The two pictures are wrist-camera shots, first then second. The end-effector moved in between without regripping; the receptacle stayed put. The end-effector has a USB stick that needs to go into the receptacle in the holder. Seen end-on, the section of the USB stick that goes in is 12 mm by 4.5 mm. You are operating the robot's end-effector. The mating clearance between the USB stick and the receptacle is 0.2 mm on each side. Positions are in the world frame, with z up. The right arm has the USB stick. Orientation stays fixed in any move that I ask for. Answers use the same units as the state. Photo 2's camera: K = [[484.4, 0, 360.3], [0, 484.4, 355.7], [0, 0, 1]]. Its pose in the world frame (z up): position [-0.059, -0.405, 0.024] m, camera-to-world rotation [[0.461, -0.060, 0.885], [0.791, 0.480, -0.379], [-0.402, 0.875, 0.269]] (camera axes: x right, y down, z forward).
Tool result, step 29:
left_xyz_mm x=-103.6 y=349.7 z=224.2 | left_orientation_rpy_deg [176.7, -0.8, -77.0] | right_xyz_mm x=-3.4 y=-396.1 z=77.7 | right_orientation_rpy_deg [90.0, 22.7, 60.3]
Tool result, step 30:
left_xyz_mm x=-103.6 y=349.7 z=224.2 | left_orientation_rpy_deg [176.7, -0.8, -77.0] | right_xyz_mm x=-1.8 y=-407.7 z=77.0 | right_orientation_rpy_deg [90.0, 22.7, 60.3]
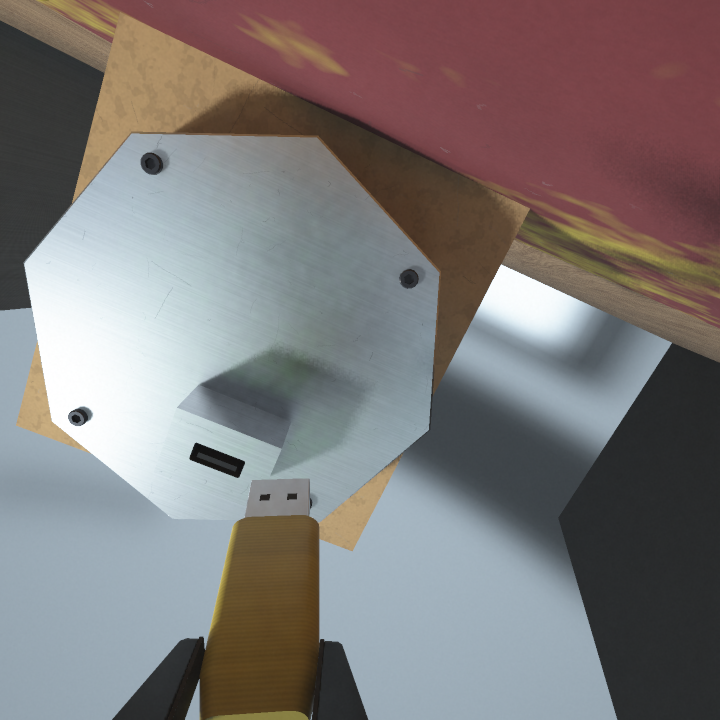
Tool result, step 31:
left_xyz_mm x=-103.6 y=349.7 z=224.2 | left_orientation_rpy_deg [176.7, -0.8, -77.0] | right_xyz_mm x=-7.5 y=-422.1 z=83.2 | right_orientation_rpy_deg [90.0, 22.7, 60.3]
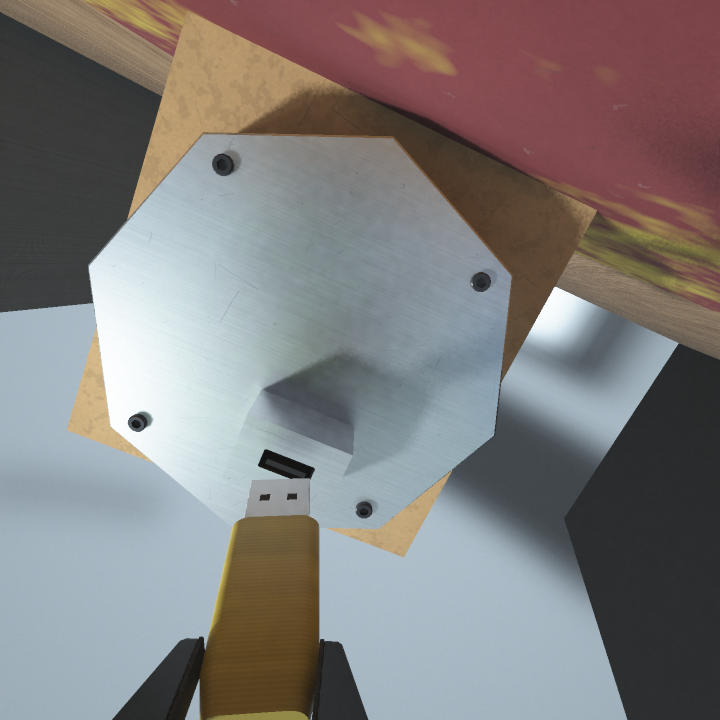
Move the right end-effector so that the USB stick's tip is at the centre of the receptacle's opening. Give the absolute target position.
x=1.2 y=-427.1 z=84.4
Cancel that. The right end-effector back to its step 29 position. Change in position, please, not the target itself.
x=4.1 y=26.0 z=-5.5
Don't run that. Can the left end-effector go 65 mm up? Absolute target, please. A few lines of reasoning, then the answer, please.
Now at x=-103.6 y=349.7 z=224.2
Move by x=0.0 y=0.0 z=65.0
x: -103.6 + 0.0 = -103.6
y: 349.7 + 0.0 = 349.7
z: 224.2 + 65.0 = 289.2
Final answer: x=-103.6 y=349.7 z=289.2
